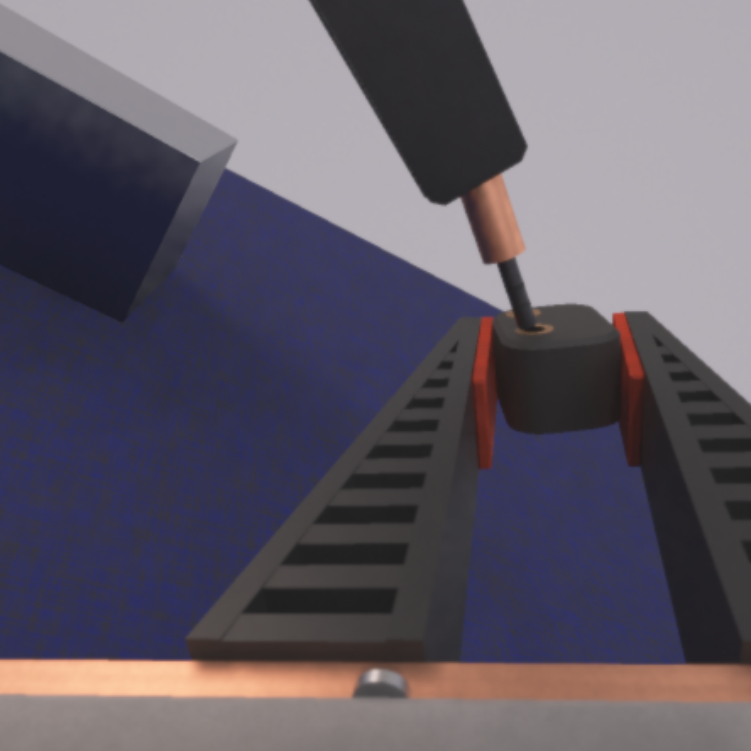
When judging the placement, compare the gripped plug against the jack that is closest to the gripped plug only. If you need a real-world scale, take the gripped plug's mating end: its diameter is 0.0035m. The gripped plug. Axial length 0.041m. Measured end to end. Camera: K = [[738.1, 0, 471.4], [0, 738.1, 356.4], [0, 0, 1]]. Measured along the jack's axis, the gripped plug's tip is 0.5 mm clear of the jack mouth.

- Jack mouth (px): (534, 329)
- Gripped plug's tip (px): (528, 327)
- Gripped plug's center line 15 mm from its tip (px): (502, 250)
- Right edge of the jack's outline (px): (545, 328)
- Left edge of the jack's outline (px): (523, 330)
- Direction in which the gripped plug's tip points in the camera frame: [0.33, 0.89, 0.33]
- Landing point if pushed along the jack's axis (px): (528, 330)
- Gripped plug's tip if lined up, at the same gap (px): (534, 327)
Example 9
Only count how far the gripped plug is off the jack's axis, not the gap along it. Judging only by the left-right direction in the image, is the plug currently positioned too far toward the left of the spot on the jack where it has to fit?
Yes
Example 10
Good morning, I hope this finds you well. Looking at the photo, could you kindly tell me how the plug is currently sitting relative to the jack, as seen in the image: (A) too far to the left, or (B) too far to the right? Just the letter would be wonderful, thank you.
A
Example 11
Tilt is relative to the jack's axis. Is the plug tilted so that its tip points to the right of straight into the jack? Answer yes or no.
yes
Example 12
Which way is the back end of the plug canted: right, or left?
It's canted left.
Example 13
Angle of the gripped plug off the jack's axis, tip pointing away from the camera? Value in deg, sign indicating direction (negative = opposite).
4
